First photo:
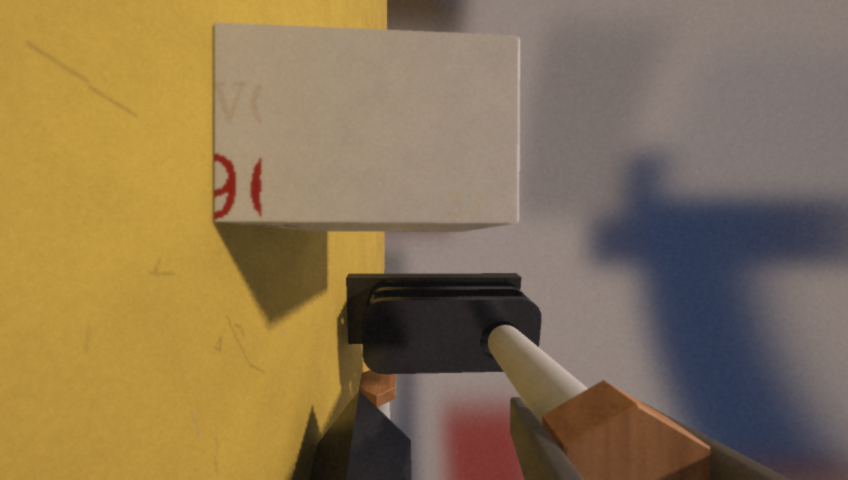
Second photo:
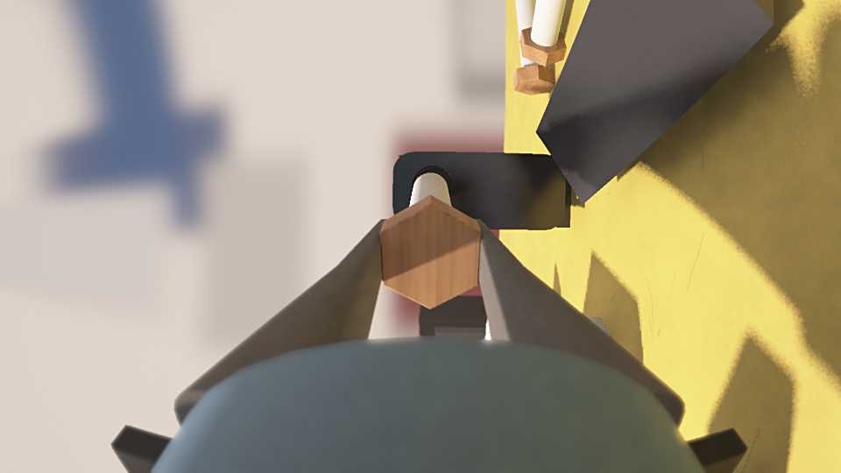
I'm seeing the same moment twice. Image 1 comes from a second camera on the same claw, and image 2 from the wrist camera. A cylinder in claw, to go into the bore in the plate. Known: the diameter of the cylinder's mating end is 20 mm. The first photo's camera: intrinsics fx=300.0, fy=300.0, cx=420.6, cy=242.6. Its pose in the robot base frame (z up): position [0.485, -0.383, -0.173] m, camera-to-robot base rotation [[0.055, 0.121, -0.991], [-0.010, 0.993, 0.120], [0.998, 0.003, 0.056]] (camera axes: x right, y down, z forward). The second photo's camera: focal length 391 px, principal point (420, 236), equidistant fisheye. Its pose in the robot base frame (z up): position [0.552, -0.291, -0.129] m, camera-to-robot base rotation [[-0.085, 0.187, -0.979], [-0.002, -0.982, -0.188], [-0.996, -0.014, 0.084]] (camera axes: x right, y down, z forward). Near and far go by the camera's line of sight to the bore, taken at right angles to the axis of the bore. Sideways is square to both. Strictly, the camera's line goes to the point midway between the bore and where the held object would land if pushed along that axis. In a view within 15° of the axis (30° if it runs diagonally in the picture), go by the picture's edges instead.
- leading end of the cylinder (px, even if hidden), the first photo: (504, 341)
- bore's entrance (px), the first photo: (500, 340)
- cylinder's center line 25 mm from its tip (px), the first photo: (518, 357)
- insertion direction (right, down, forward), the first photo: [-0.05, -0.19, 0.98]
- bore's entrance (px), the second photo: (432, 186)
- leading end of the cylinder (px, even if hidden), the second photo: (430, 189)
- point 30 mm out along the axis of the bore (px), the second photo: (428, 185)
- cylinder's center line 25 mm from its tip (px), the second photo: (430, 199)
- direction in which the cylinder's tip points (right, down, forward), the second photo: [0.02, -0.33, 0.94]
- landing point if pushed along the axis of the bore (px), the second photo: (430, 189)
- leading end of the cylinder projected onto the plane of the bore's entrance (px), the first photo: (501, 337)

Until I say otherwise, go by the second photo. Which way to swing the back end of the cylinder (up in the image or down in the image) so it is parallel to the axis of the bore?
up

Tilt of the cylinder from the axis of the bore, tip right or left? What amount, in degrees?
3 degrees left

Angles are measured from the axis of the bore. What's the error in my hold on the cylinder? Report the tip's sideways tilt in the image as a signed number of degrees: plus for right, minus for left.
-3°

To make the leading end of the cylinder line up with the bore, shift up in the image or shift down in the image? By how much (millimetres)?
1.9 mm up
